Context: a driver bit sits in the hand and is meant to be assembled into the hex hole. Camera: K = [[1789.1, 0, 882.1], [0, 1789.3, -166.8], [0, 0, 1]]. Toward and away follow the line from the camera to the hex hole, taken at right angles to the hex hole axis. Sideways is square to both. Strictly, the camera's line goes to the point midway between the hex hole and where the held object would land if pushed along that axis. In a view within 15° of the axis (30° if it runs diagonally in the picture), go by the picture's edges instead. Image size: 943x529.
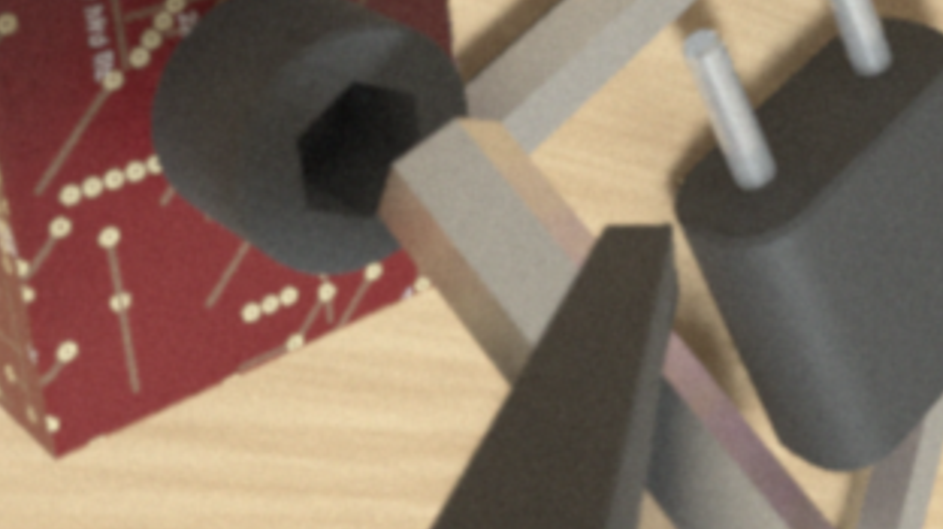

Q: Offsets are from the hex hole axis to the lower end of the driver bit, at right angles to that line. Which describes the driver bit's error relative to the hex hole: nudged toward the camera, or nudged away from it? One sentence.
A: It's nudged away from the camera.
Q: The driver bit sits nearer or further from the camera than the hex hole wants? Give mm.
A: Further, 1.4 mm.
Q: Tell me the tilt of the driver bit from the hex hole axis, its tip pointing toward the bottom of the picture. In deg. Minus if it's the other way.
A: -20
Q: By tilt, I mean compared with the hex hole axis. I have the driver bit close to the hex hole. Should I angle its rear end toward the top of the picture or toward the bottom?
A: Top
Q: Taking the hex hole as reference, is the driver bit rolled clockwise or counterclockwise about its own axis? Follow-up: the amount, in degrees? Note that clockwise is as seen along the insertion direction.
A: clockwise, 2 degrees
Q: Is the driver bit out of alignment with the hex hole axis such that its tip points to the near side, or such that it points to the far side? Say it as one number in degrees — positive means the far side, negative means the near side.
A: -23
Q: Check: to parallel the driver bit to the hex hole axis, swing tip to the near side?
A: no
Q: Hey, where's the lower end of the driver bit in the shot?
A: (435, 161)
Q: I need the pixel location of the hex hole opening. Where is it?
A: (361, 150)
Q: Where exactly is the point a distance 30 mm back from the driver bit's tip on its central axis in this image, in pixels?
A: (707, 505)
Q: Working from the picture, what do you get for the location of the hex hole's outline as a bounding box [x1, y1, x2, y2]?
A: [297, 82, 422, 218]
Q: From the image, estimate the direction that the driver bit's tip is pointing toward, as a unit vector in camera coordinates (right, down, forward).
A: [-0.66, -0.62, 0.43]
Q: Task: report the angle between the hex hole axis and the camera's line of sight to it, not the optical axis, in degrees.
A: 36 degrees
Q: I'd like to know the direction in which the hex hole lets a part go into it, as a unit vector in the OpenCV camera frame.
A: [-0.72, -0.17, 0.67]
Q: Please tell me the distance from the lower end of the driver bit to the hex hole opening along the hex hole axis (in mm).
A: 5.9 mm
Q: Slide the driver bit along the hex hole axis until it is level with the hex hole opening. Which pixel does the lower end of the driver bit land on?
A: (389, 136)
